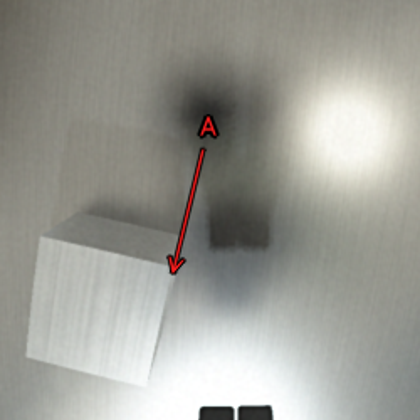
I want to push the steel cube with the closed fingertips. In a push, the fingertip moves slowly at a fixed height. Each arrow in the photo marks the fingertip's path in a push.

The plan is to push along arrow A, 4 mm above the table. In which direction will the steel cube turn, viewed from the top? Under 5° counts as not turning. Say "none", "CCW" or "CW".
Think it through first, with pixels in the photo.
The push goes from [202, 149] to [173, 271].
In the photo, it goes mostly down.
The center of mass is at [108, 293]. Projected to the push's height, it's at [116, 279].
The push's line passes right of the center of mass.
Pushing down, right of the center of mass, turns it clockwise.
Answer: CW
